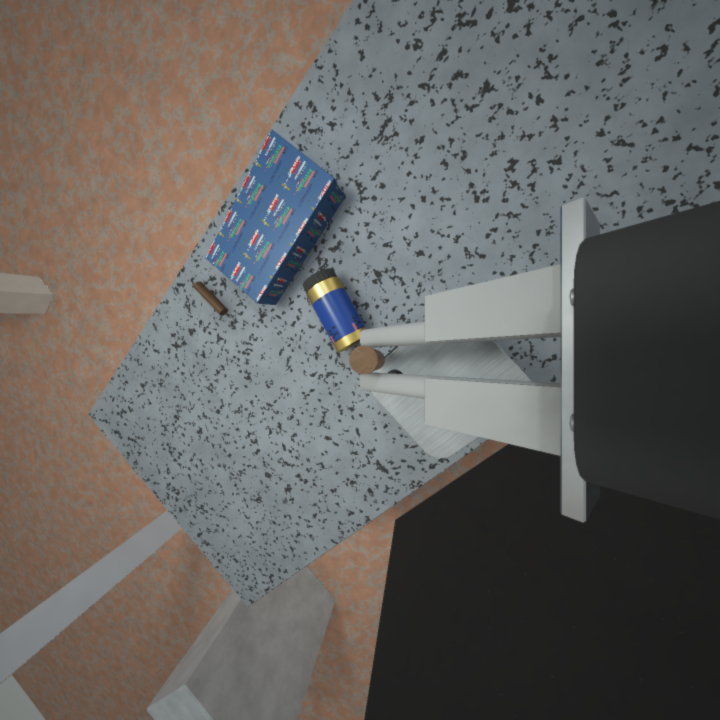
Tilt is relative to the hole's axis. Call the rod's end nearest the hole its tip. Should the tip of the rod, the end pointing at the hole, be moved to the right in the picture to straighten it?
Yes
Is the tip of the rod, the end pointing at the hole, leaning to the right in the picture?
No
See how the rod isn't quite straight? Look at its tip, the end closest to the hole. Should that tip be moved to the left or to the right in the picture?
Right
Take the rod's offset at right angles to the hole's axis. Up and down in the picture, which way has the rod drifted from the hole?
Up
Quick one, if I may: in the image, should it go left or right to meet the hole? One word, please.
right
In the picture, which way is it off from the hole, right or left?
left
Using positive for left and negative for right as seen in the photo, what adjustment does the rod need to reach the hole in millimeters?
-15 mm
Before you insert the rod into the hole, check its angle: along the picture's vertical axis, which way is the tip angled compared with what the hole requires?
Down
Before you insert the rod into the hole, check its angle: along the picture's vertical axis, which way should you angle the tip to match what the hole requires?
Up
